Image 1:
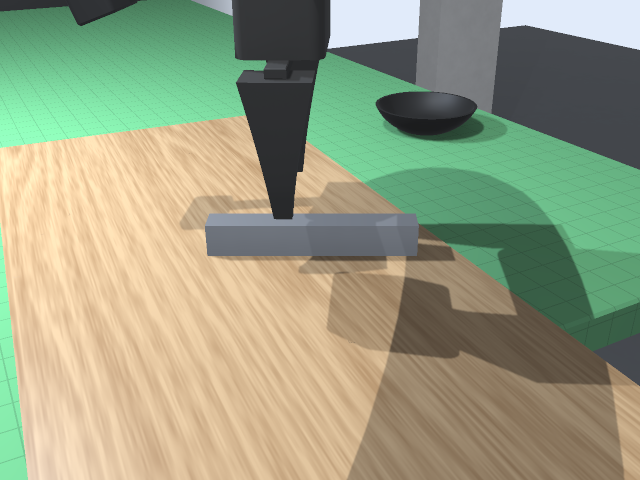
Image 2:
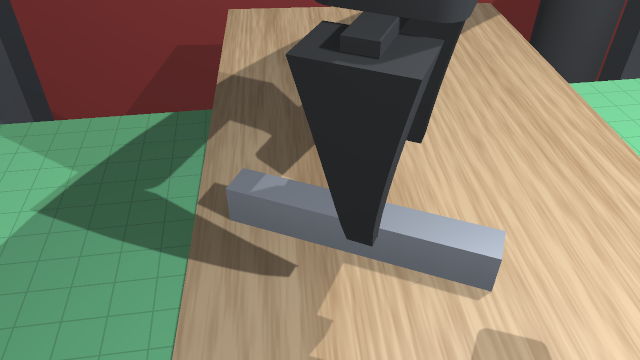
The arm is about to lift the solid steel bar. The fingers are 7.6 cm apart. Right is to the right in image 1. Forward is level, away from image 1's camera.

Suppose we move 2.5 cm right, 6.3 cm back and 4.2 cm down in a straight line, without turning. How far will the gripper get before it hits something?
About 4.0 cm
